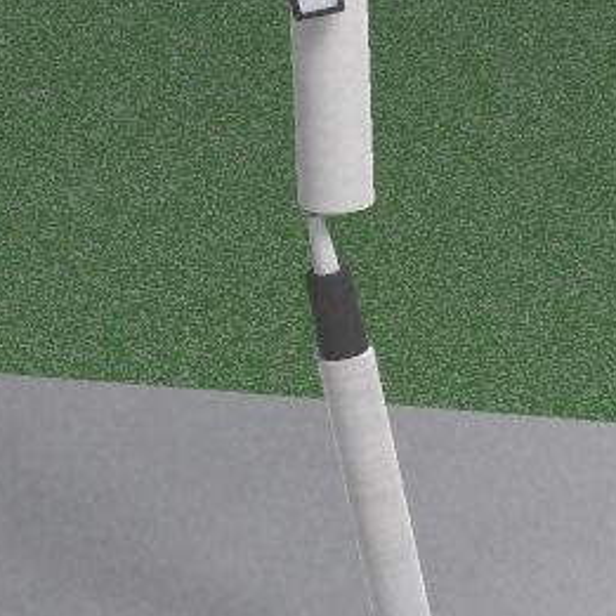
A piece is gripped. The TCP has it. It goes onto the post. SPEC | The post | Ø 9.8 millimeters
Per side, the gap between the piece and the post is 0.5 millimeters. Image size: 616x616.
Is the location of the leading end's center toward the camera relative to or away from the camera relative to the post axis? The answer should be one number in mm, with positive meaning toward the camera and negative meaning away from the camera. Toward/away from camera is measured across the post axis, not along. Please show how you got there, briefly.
Leading end at (336, 203), post at (314, 215)
Gap along the axis ≈ 1.3 mm
Pushed straight on, it lands at (337, 210)
Its miss has a component of 0.3 px away from the camera
Scale that way ≈ 1.38 px/mm
Offset = 0.3 / 1.38 = 0.2 mm
=> -0.2
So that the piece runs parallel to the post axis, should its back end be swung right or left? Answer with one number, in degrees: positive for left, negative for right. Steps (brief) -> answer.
Leading end at (336, 203)
30 mm back along its center line: (330, 48)
If it were straight, that would be at (303, 51)
The difference has a component of 26.7 px right
At about 5.35 px/mm, that's 26.7 / 5.35 = 5.0 mm
Its back end leans asin(5.0 / 30) = 10° that way, so its leading end points left
=> +10
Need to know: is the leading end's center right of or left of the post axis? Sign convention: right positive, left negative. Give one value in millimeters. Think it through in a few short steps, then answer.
Leading end at (336, 203), post at (314, 215)
Gap along the axis ≈ 1.3 mm
Pushed straight on, it lands at (337, 210)
Its miss has a component of 23.3 px right
Scale that way ≈ 5.25 px/mm
Offset = 23.3 / 5.25 = 4.4 mm
=> +4.4
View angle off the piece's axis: 74 degrees
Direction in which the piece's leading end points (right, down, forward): [0.03, 0.93, 0.37]
